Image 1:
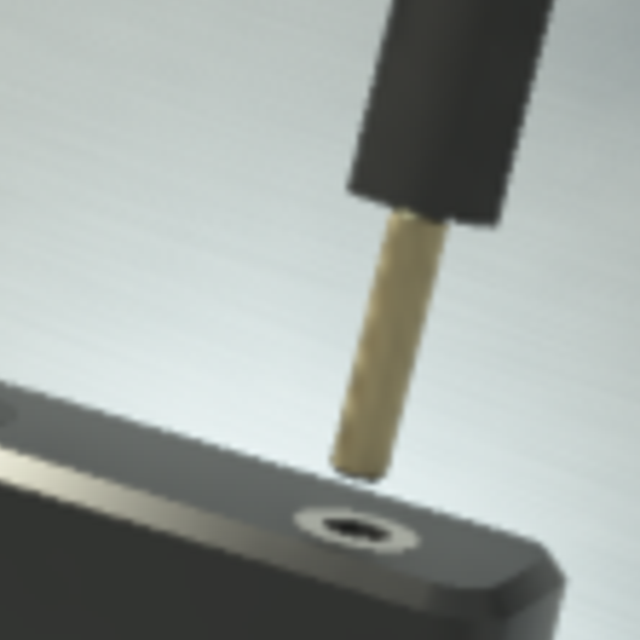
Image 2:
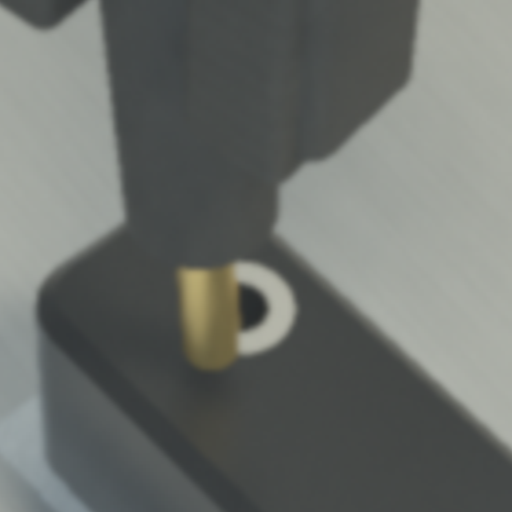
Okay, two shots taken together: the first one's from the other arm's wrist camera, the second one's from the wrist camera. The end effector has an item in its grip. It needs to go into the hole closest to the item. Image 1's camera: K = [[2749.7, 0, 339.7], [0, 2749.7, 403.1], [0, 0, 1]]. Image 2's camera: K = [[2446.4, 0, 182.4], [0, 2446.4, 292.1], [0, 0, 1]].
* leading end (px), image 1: (356, 477)
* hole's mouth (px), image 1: (356, 529)
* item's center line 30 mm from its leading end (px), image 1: (466, 26)
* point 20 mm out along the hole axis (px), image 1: (418, 224)
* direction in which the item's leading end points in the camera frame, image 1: [-0.23, 0.96, 0.15]
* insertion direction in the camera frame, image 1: [-0.19, 0.96, 0.22]
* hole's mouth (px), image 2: (238, 307)
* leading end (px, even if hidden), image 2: (212, 349)
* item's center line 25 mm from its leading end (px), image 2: (197, 140)
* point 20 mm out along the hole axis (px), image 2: (251, 134)
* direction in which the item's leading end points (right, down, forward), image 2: [0.05, 0.54, 0.84]
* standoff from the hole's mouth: 2.0 mm
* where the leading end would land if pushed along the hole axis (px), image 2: (211, 365)
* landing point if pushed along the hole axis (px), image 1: (350, 506)
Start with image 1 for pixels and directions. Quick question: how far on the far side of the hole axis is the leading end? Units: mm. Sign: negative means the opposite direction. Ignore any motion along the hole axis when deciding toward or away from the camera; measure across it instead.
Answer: +5.4
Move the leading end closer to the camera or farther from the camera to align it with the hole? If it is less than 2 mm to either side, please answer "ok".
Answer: closer
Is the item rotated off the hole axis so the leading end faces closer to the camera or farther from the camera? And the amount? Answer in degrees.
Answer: closer, 4°
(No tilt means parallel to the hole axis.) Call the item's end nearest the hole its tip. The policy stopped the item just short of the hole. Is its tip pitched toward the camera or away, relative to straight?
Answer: Its tip is pitched toward the camera.
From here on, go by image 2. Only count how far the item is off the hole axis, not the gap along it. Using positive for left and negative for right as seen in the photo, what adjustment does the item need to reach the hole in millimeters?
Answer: -1.7 mm
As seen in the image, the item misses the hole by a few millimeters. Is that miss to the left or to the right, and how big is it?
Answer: To the left, 1.7 mm
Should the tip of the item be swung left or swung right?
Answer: It should be swung left.
